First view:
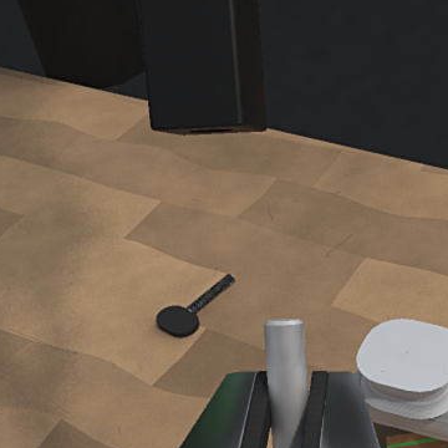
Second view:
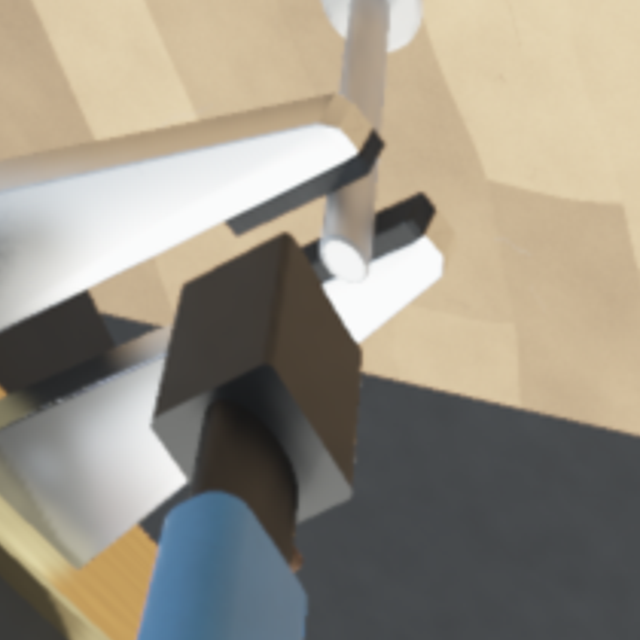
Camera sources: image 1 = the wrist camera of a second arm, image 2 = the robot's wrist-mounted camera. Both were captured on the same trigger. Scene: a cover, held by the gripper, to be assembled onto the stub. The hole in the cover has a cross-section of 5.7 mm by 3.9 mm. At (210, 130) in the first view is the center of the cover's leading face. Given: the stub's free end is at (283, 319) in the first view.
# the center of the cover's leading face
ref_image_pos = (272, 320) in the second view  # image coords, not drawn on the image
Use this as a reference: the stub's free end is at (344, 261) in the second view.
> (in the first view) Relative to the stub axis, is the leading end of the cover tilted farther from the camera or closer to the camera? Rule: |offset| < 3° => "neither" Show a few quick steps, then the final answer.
Leading end at (210, 130)
10 mm back along its center line: (203, 44)
If it were straight, that would be at (203, 44)
The difference has a component of 0.0 px closer to the camera
At about 1.48 px/mm, that's 0.0 / 1.48 = 0.0 mm
Its back end leans asin(0.0 / 10) = 0° that way
Answer: neither
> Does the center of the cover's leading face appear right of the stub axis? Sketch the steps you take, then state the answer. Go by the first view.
Leading end at (210, 130), stub at (283, 319)
Gap along the axis ≈ 23.7 mm
Pushed straight on, it lands at (226, 321)
Its miss has a component of 56.5 px left
Scale that way ≈ 7.79 px/mm
Offset = 56.5 / 7.79 = 7.3 mm
Answer: No
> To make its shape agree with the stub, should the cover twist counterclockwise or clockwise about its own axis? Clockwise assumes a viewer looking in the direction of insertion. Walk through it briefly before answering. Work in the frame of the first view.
Across its leading end, its midline runs from (165, 133) to (256, 128)
Matched to the stub, that would run from (162, 132) to (258, 129)
So it's rolled about 13° clockwise
Answer: Counterclockwise
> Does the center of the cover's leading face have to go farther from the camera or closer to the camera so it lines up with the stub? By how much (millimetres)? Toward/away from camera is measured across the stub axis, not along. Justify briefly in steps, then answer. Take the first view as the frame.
The first view: leading end at (210, 130), stub at (283, 319)
The second view: leading end at (272, 320), stub at (344, 261)
Let g be the gap along the axis, d the offset away from the first view's camera, and s the offset to the right in the first view
s ≈ -7.3 mm
In the first view it looks 23.6 mm out along the axis: 0.99 g + 0.12 d = 23.6
In the second view it looks 5.0 mm out along the axis: 0.42 g - 0.74 d + 0.53 s = 5.0
Solving: g = 23.7 mm, d = 1.4 mm
Answer: 1.4 mm closer
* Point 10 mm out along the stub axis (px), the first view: (278, 241)
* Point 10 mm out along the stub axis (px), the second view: (339, 313)
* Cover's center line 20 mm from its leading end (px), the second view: (253, 449)
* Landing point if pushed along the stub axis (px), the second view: (291, 194)
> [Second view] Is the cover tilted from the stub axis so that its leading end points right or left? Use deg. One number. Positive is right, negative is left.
0
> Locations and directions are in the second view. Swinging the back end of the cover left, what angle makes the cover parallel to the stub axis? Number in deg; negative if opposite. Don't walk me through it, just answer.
0
